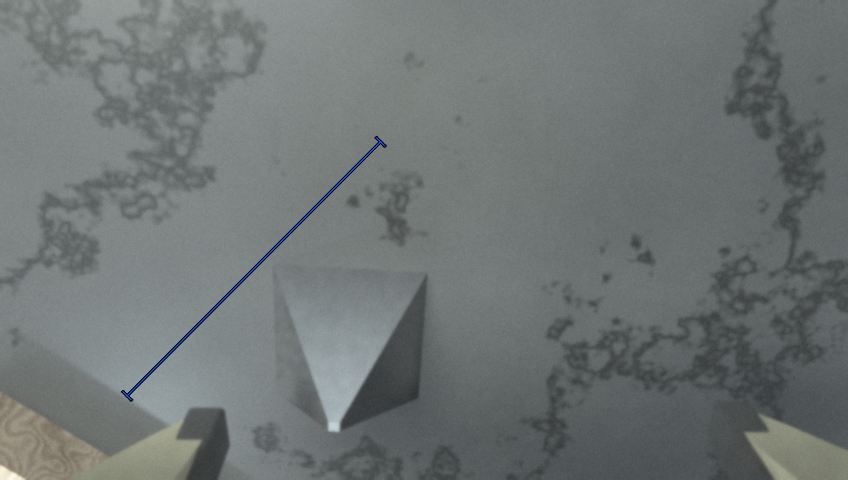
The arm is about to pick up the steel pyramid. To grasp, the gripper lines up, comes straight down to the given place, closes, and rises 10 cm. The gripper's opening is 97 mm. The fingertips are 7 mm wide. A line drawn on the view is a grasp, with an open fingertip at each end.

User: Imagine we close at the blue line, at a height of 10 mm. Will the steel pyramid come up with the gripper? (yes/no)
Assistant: no
